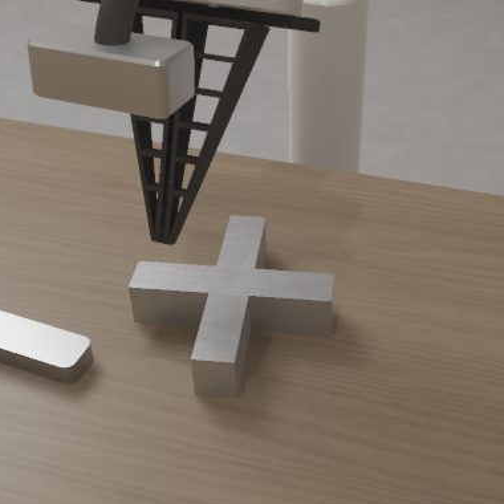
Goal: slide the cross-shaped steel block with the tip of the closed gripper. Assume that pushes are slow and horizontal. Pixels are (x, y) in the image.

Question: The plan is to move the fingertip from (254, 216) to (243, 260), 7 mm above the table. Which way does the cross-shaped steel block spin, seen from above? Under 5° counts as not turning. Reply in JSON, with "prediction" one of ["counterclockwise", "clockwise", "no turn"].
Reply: {"prediction": "no turn"}
